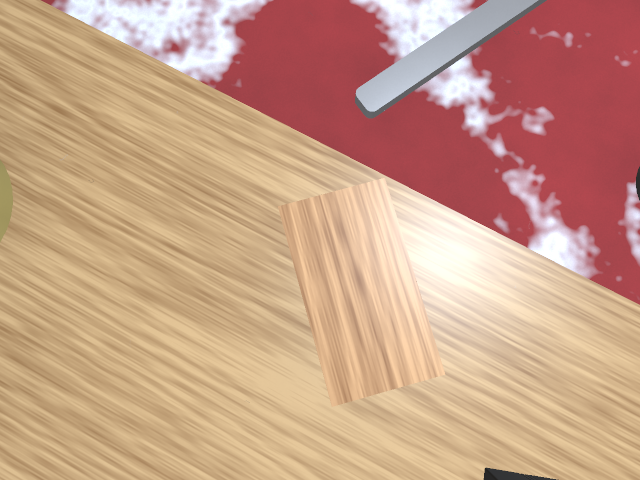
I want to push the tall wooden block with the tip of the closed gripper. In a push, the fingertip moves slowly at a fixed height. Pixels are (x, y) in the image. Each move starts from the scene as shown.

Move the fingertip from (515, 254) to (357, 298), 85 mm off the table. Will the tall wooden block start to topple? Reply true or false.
true

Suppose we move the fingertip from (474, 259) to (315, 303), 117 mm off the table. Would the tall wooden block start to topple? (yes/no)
yes
